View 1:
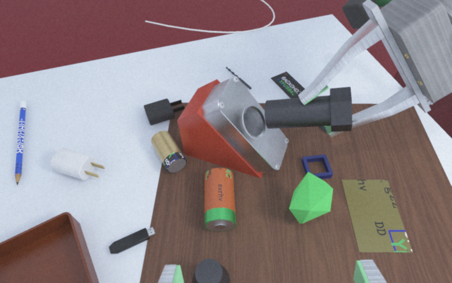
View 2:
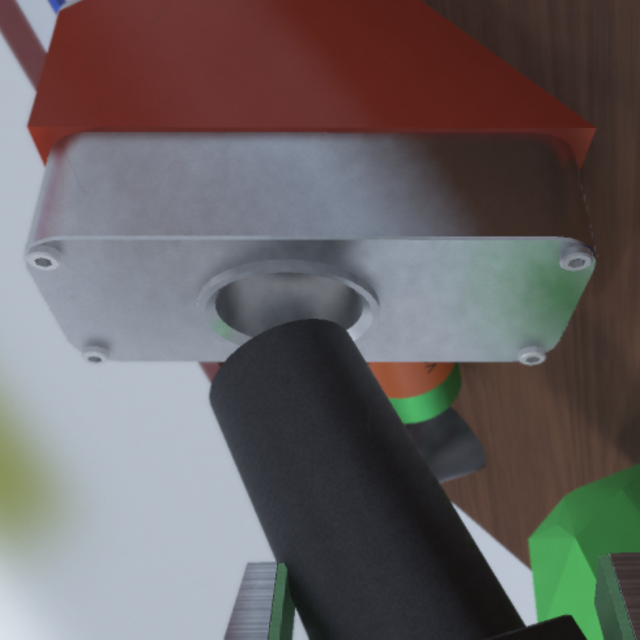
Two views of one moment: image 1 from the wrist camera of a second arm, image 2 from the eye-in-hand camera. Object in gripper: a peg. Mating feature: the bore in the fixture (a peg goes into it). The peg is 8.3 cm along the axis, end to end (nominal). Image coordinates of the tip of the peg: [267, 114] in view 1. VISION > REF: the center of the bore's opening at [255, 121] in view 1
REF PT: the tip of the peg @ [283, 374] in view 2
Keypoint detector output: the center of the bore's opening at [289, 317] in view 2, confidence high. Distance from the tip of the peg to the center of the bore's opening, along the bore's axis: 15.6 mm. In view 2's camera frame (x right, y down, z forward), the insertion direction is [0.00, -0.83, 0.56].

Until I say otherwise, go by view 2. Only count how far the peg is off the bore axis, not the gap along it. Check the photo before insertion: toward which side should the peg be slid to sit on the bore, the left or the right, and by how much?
The right, 1 mm
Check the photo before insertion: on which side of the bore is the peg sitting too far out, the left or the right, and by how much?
The left, 1 mm
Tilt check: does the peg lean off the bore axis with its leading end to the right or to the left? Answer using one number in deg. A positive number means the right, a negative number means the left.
-24
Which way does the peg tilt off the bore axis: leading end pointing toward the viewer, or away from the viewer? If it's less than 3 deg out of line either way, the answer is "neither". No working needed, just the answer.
Away
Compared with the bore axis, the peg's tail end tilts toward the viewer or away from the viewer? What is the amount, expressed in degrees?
13 deg toward
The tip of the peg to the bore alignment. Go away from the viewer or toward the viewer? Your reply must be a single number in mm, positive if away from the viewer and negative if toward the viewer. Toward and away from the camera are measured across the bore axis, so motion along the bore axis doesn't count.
5
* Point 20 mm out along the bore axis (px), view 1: [269, 117]
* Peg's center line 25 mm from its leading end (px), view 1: [291, 113]
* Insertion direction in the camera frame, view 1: [-0.70, 0.18, 0.69]
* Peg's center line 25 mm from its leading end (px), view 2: [336, 479]
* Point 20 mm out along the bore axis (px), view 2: [285, 405]
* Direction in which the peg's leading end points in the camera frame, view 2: [-0.42, -0.64, 0.64]
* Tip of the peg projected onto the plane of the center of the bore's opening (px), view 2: [285, 305]
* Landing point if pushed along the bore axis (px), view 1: [256, 118]
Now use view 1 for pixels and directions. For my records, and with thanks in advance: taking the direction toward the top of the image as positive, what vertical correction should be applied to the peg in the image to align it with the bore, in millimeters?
-3 mm
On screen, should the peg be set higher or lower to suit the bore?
lower
